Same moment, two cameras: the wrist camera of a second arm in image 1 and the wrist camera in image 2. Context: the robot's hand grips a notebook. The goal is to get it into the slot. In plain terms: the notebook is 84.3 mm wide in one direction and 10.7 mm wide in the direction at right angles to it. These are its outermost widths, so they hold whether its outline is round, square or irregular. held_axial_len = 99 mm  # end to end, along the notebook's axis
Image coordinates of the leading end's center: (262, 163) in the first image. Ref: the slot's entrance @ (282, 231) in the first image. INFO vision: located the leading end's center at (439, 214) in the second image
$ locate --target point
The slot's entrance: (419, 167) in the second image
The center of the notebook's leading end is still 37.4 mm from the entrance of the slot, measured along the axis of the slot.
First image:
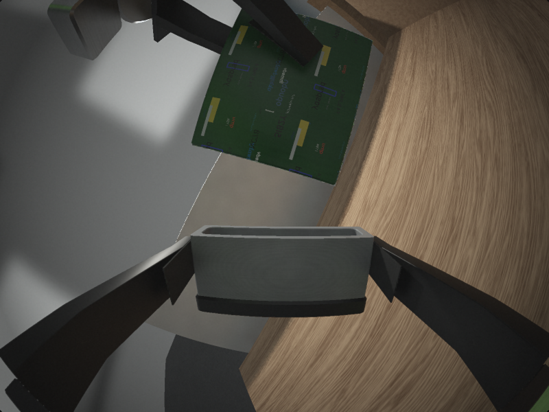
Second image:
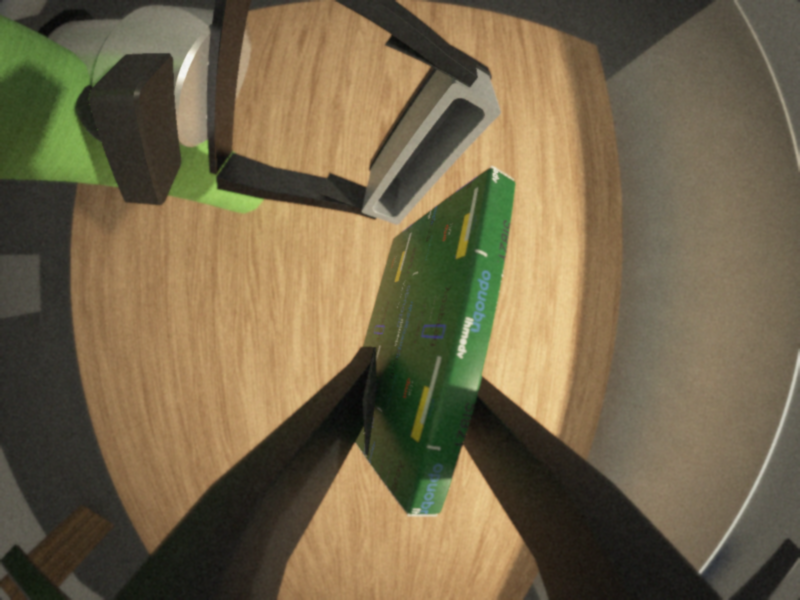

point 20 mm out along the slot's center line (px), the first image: (282, 195)
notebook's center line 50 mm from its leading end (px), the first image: (287, 81)
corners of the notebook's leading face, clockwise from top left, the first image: (191, 145), (196, 146), (330, 184), (334, 186)
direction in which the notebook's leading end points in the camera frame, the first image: [-0.28, 0.94, 0.20]
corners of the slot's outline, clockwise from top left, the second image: (457, 95), (487, 113), (394, 219), (371, 210)
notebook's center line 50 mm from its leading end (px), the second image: (409, 334)
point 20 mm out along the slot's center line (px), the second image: (418, 195)
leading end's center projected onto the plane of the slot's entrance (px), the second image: (439, 157)
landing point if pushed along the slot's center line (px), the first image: (262, 229)
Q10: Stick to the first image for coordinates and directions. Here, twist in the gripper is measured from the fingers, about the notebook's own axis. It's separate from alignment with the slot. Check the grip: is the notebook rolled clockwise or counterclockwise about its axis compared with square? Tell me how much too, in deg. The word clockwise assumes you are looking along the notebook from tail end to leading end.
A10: clockwise, 21 degrees
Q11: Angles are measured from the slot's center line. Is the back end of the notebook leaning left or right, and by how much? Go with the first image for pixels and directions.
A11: Right, 16°
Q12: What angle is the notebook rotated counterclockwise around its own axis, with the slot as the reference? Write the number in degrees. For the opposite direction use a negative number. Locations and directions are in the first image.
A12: 3
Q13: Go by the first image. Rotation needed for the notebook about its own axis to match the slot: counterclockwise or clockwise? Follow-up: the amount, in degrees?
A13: clockwise, 3 degrees
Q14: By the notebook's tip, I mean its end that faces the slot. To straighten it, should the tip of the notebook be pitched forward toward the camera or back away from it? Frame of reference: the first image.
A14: The tip should be pitched forward toward the camera.
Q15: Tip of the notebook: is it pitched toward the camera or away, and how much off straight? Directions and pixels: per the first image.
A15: Away, 4°
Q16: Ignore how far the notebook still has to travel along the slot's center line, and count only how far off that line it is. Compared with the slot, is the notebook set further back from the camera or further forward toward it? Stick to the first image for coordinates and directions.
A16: Further back
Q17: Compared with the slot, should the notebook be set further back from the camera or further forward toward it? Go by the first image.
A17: Further forward
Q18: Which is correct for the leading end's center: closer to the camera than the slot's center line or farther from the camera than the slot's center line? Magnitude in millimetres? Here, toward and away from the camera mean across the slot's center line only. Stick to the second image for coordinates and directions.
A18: closer, 7 mm
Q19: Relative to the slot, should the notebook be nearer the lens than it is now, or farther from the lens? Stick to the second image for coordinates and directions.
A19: Farther
